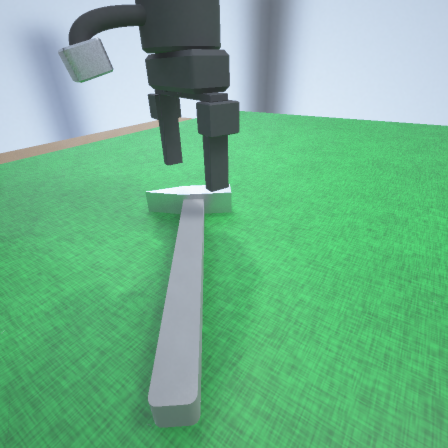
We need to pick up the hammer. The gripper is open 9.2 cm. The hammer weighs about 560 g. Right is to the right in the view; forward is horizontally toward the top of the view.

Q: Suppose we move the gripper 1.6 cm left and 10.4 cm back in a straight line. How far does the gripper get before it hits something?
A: All the way
